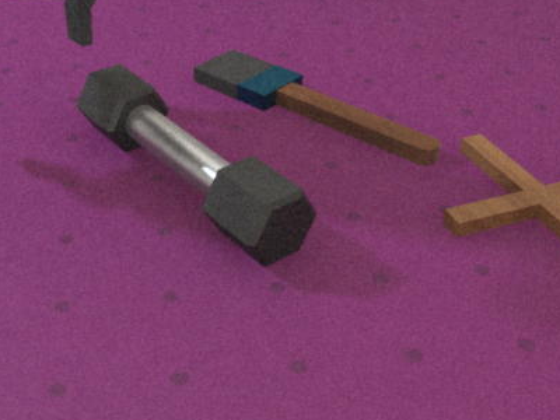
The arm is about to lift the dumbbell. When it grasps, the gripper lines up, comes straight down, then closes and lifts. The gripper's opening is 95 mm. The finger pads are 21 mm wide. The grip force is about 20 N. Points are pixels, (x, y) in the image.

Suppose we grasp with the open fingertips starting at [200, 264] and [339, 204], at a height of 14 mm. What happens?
It swings in the fingers, since they grip too far from its center of mass.
